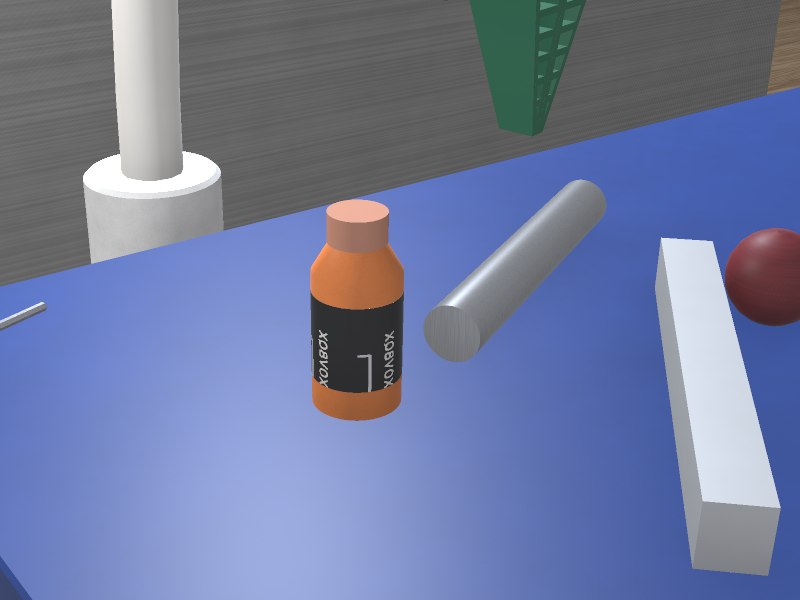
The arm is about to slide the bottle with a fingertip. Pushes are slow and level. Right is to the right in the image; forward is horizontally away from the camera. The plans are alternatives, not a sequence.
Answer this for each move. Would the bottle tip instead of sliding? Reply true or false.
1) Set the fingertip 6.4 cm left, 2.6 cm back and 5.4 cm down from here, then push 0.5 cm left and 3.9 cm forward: true
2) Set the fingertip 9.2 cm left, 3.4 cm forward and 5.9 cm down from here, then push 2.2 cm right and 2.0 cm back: true
